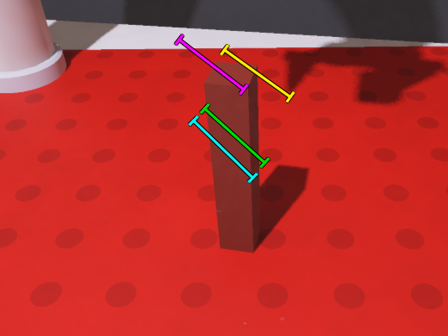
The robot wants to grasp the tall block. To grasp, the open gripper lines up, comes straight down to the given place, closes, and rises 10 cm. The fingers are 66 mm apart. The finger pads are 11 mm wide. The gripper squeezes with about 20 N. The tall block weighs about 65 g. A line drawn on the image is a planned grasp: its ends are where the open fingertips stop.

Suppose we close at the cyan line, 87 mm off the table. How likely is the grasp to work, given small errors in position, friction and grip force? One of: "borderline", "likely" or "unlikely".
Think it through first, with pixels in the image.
Open fingertips: (193, 120) and (252, 177)
Way in: clear.
The fingers overlap it by 41 mm from their tips.
They only catch its edge, so the first finger pushes it aside.
Answer: unlikely
